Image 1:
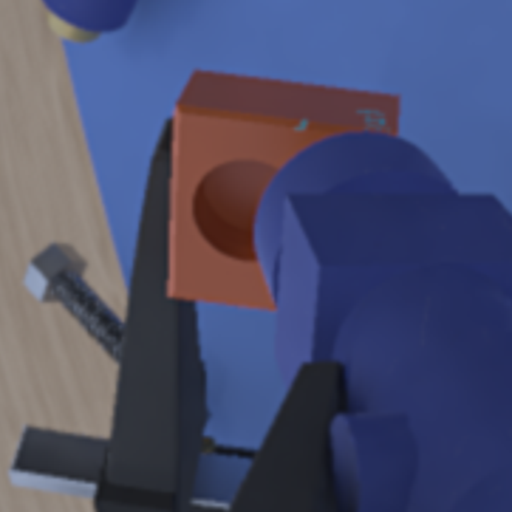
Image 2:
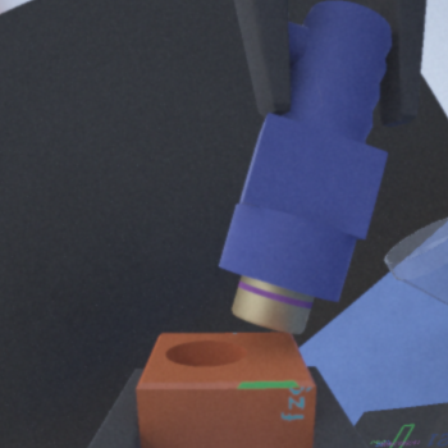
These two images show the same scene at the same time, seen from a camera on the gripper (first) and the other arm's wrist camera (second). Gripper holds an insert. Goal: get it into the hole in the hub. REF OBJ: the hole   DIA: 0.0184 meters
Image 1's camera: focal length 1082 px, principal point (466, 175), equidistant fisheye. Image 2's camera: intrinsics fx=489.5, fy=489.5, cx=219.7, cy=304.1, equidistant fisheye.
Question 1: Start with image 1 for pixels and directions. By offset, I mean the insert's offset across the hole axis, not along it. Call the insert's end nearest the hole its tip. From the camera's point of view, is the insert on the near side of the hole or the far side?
The near side.
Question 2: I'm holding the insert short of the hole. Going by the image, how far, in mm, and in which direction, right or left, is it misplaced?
13 mm, right
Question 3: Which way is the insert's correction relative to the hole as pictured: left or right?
Left
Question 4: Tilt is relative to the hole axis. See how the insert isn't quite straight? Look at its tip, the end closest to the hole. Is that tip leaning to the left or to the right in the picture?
Left
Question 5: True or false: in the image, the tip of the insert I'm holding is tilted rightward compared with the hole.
False
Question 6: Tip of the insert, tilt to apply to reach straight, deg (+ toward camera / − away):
8°
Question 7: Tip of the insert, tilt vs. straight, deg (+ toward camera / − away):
-8°
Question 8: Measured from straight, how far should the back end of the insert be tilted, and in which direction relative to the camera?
8°, away from the camera
